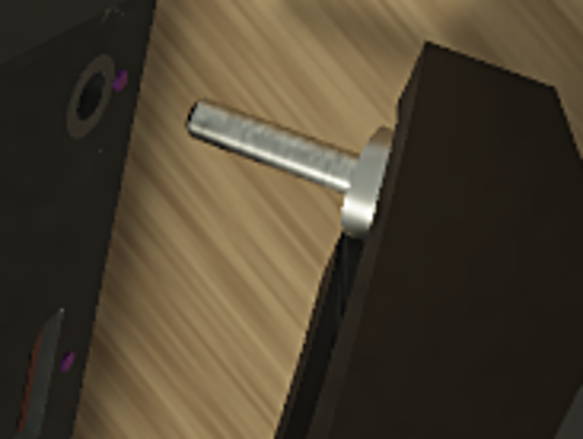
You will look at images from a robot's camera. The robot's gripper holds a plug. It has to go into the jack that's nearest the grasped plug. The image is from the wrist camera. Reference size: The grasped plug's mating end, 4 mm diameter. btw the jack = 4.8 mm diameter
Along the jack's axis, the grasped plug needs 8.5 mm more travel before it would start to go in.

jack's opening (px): (90, 96)
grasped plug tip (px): (193, 115)
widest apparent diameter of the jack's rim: 52 px
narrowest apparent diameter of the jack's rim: 21 px
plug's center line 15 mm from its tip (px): (336, 168)
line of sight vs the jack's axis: 66°
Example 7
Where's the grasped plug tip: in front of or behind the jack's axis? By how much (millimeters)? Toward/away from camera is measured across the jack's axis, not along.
behind, 4.7 mm
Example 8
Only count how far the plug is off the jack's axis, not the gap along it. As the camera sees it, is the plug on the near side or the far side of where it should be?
the far side
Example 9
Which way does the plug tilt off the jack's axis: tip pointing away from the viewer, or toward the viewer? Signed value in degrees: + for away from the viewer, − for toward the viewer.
0
